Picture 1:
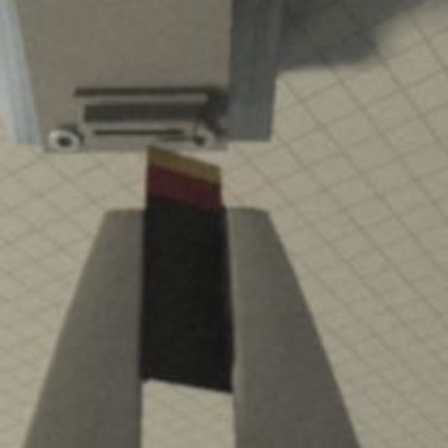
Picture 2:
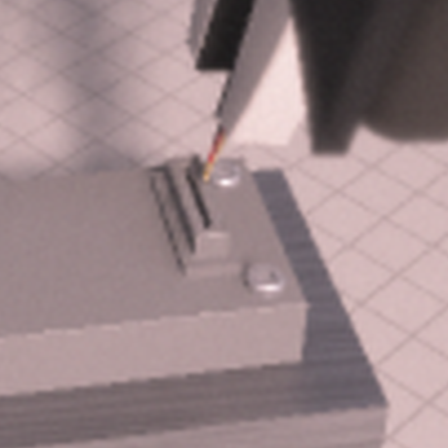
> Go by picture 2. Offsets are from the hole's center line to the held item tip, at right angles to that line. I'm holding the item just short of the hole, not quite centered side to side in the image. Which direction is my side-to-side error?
Rightward.
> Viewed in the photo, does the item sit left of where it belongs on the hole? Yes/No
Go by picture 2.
No
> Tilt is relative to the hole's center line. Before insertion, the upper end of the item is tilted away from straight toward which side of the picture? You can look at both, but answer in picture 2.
Right
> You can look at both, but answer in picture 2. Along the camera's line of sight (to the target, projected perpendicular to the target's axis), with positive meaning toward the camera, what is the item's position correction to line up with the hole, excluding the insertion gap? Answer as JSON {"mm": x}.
{"mm": 9.4}
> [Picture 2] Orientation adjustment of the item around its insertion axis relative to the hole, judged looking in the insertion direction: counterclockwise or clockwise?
counterclockwise
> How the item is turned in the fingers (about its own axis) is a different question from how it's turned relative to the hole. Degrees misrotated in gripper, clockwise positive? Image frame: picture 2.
+30°
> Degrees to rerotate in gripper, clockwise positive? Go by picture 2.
-30°
